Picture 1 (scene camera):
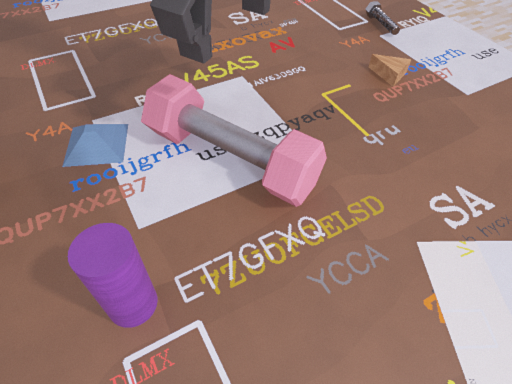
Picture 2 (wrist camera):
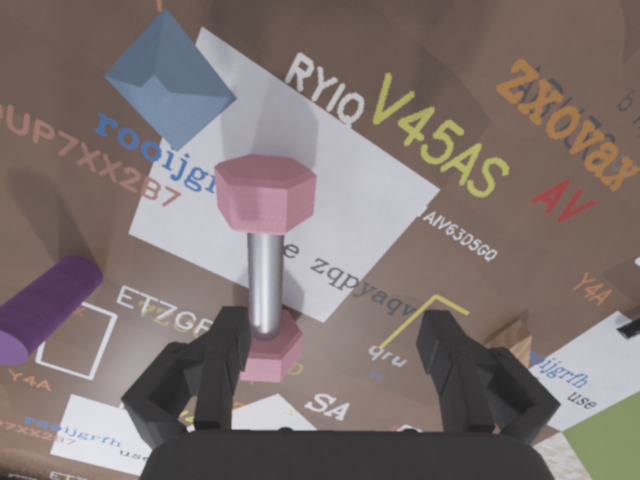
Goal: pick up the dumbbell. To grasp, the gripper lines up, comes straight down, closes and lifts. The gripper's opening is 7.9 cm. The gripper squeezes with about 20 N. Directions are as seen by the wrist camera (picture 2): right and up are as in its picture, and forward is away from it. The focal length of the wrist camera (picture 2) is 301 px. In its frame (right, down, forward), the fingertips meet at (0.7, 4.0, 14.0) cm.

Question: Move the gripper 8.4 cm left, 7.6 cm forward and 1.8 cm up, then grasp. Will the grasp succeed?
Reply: No

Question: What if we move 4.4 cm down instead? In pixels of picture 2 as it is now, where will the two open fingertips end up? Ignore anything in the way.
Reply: (249, 419) and (419, 421)

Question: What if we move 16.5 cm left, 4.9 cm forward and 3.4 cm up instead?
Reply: (4, 248) and (131, 251)

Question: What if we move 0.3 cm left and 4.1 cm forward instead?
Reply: (260, 305) and (391, 307)

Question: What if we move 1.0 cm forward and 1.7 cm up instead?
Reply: (254, 284) and (412, 287)
